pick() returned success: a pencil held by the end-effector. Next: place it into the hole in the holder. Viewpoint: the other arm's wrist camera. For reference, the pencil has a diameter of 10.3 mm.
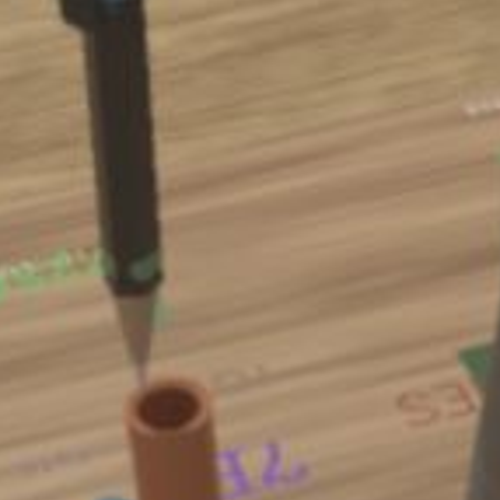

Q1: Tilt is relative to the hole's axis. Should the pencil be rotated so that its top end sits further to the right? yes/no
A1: no
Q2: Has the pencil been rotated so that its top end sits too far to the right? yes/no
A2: yes
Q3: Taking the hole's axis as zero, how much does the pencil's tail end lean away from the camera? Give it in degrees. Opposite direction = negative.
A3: 2
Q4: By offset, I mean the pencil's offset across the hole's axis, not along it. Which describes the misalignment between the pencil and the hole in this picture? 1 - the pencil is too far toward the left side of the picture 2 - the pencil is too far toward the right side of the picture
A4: 1
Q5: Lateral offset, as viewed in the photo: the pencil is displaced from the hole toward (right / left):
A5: Left
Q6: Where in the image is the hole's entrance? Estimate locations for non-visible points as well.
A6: (168, 405)
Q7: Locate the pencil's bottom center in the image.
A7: (141, 385)
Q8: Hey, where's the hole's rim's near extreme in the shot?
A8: (171, 426)
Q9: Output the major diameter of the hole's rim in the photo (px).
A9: 64
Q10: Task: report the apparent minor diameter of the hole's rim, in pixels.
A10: 43
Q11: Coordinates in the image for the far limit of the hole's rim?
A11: (165, 384)
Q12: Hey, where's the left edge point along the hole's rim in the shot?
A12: (136, 409)
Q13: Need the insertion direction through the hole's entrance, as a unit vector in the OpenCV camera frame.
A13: [0.11, 0.83, 0.54]
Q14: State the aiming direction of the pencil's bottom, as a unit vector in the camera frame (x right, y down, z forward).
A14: [0.07, 0.86, 0.51]
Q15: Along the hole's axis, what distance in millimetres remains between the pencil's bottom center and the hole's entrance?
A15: 5 mm
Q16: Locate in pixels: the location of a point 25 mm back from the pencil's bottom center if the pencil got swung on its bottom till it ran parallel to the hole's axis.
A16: (126, 272)
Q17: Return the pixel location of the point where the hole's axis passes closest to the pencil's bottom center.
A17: (165, 384)
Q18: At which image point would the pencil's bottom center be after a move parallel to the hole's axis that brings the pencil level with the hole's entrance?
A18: (144, 405)
